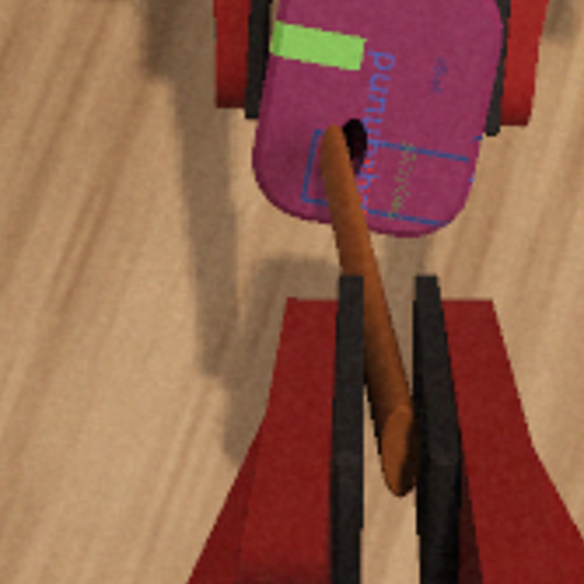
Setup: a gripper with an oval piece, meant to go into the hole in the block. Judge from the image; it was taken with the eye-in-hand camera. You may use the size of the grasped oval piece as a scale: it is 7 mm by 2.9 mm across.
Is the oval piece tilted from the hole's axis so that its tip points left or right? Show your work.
Tip at (333, 155)
50 mm back along its center line: (376, 343)
If it were straight, that would be at (319, 333)
The difference has a component of 57.6 px right
At about 12.95 px/mm, that's 57.6 / 12.95 = 4.4 mm
Its tail end leans asin(4.4 / 50) = 5° that way, so its tip points left
So: left
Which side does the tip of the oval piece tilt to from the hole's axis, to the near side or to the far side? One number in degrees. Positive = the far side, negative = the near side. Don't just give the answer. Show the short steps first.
If it were straight, the oval piece would be seen about 16° from end-on
It's seen about 17° from end-on
Its tail end leans 17 - 16 = 1° to the far side, so its tip points to the near side
So: -1
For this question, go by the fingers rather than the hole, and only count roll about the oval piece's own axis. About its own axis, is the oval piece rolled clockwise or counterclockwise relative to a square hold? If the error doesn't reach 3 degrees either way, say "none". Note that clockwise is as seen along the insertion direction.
none
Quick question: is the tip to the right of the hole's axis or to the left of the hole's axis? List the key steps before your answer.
Tip at (333, 155), hole at (349, 152)
Gap along the axis ≈ 5.8 mm
Pushed straight in, it lands at (334, 141)
Its miss has a component of 16.2 px left
Scale that way ≈ 9.24 px/mm
Offset = 16.2 / 9.24 = 1.8 mm
So: left
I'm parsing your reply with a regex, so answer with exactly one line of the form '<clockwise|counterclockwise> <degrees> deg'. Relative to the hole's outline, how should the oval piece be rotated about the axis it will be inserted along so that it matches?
clockwise 10 deg
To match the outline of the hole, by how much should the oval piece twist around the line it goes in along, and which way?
Clockwise, 10°.
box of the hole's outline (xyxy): [332, 119, 366, 185]
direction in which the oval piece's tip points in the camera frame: [-0.08, -0.22, 0.97]
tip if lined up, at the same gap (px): (349, 167)
